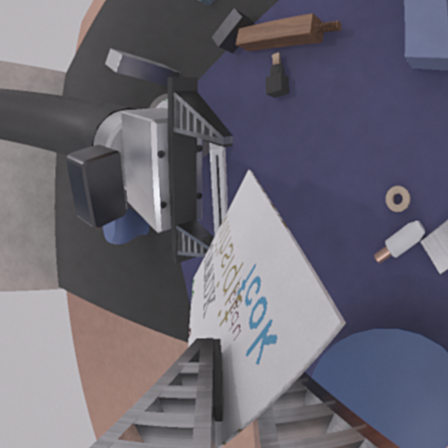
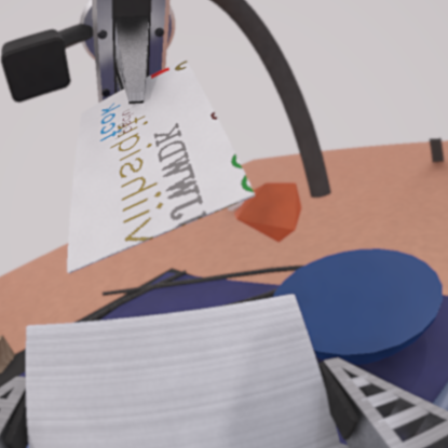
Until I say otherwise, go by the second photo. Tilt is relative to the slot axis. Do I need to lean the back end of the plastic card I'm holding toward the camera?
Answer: Yes.
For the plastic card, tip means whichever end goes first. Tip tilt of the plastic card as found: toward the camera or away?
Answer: As found, the tip is tilted 2° toward the camera.
